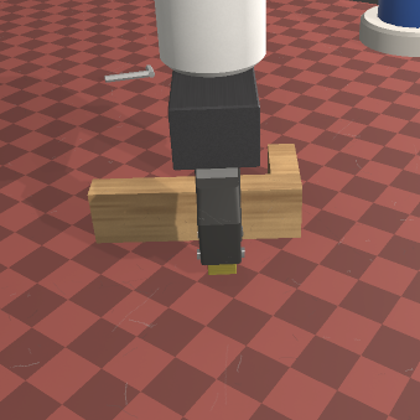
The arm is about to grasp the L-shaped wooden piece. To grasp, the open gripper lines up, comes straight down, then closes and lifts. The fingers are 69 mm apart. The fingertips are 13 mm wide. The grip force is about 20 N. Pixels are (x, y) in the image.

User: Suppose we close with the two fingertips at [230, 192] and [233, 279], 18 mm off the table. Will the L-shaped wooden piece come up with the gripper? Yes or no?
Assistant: Yes
